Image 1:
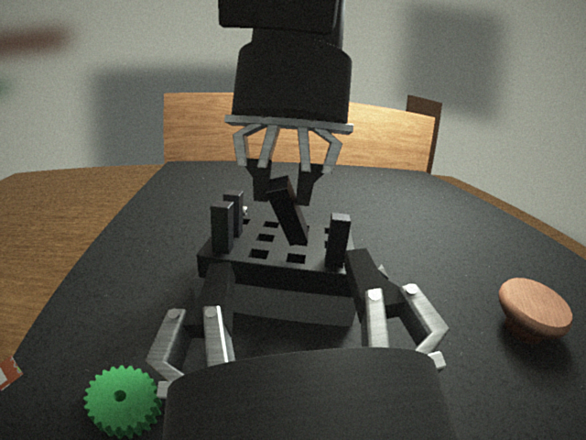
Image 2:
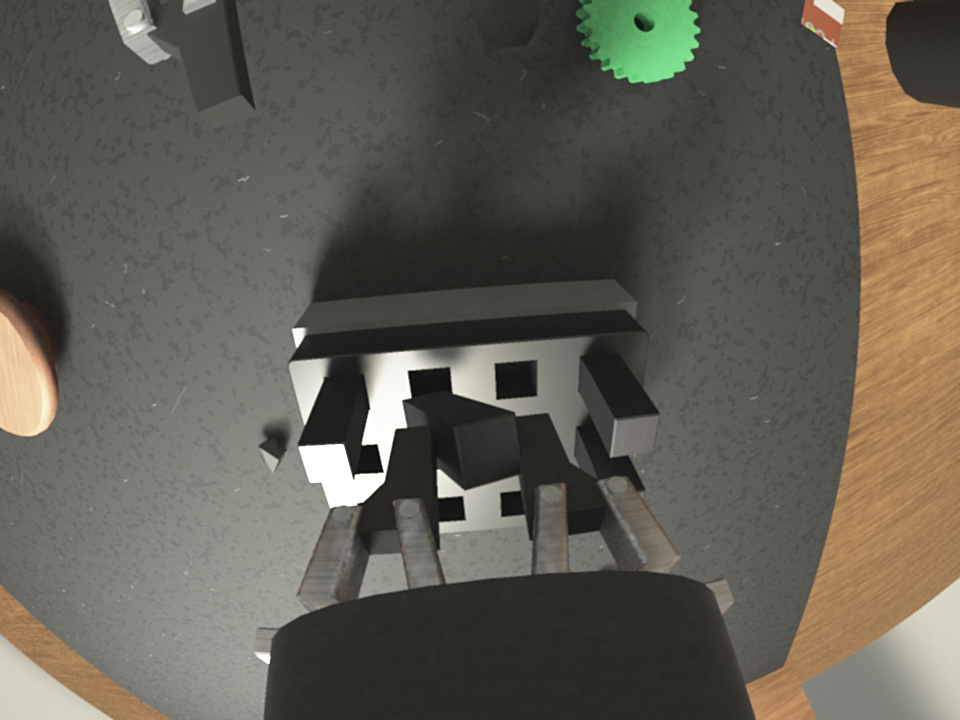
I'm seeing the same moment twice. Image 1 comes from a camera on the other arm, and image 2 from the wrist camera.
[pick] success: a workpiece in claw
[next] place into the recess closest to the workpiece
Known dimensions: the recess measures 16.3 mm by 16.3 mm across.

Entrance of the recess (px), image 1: (296, 258)
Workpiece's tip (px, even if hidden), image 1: (299, 237)
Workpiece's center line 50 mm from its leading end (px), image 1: (280, 193)
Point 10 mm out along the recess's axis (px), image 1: (297, 248)
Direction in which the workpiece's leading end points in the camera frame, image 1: [0.28, 0.69, 0.67]
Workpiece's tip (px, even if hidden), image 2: (426, 416)
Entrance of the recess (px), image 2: (430, 387)
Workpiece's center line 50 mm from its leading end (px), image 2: (477, 444)
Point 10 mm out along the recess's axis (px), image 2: (430, 401)
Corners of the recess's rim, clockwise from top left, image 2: (407, 370), (450, 366), (453, 403), (412, 407)
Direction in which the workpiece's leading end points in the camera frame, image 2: [-0.36, -0.03, 0.93]
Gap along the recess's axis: 20 mm
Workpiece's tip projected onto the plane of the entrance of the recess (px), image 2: (427, 387)
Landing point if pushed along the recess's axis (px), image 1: (297, 258)
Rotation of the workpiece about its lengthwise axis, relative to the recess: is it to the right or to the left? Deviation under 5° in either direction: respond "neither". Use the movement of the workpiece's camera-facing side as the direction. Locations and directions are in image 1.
neither
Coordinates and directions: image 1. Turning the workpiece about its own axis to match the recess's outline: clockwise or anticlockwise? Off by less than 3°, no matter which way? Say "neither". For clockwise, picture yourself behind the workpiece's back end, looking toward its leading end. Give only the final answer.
neither
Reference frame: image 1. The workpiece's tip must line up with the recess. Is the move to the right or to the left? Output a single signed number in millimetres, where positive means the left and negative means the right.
1
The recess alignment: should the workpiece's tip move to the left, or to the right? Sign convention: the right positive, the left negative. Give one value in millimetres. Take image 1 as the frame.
-1
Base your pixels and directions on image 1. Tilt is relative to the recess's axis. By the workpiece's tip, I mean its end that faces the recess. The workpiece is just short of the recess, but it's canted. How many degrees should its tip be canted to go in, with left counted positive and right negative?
+19°
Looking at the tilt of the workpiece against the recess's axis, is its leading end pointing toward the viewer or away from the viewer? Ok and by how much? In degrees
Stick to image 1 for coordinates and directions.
Away, 23°
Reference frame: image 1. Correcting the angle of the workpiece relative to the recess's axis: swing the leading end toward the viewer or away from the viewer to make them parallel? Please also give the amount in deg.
Toward, 23°
